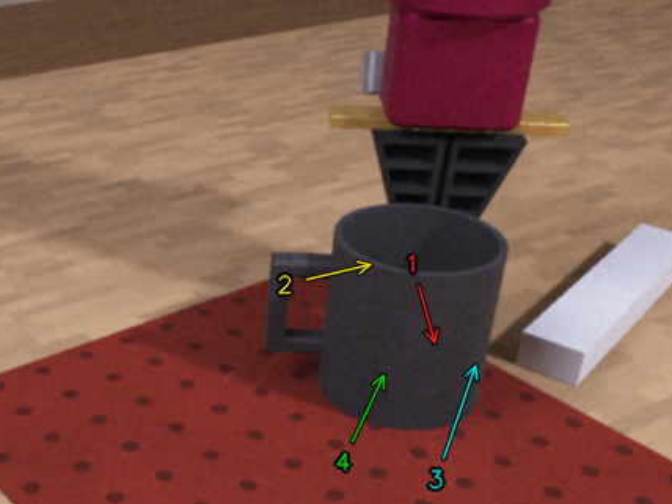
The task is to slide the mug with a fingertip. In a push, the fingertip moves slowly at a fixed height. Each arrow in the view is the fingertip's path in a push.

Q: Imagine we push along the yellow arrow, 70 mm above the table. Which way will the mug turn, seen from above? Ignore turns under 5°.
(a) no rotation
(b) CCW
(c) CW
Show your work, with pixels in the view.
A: The push goes from (305, 279) to (370, 264).
In the view, it goes mostly right.
The center of mass is at (393, 324). Projected to the push's height, it's at (403, 255).
The push's line passes through the center of mass.
Pushing right, through the center of mass, slides it with almost no turn.
Answer: a
